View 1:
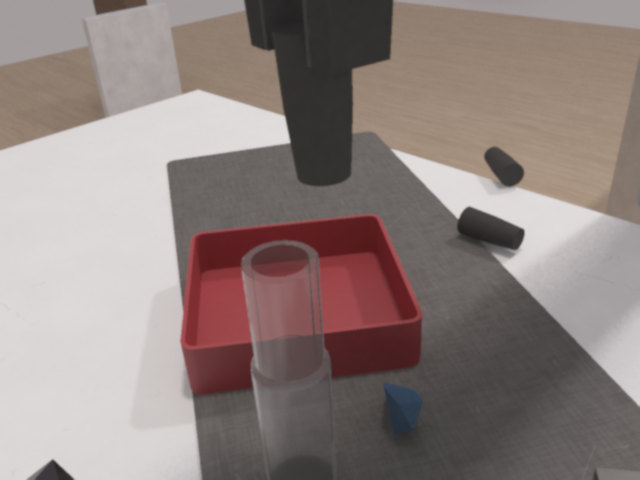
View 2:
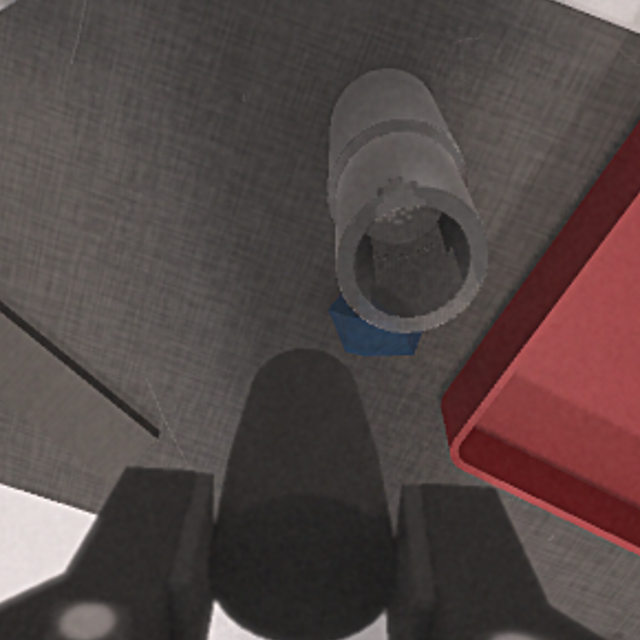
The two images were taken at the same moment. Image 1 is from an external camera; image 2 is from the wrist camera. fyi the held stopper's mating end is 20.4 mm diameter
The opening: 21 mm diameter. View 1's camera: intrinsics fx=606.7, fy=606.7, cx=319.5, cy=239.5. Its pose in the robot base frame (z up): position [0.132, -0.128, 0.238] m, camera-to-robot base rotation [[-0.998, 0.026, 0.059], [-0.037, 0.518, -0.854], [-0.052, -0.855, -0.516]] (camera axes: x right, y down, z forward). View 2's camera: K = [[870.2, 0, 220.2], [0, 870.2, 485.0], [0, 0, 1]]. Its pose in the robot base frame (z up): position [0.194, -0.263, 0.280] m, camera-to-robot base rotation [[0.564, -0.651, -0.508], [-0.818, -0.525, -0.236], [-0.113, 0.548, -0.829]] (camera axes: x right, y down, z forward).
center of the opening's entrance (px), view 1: [279, 260]
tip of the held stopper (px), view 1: [324, 174]
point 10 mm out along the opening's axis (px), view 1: [277, 236]
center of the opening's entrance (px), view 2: [411, 263]
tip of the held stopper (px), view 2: [303, 398]
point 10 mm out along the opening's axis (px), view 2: [415, 283]
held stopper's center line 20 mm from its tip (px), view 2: [302, 464]
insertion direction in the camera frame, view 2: [0.11, -0.55, 0.83]
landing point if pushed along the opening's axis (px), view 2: [310, 307]
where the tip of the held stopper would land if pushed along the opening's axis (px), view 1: [329, 274]

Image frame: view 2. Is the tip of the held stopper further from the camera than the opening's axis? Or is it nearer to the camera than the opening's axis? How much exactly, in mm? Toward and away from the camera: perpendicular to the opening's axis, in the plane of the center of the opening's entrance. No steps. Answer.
6.7 mm further

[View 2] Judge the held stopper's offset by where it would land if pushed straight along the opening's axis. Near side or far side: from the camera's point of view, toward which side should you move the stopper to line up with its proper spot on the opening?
Near side

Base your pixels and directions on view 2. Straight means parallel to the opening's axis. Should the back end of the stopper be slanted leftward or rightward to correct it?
It should be slanted leftward.

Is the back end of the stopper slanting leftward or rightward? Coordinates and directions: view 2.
It slants rightward.

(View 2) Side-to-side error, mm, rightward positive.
-19.1 mm

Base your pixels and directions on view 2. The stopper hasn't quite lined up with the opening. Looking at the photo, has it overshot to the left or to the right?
It has overshot to the left.
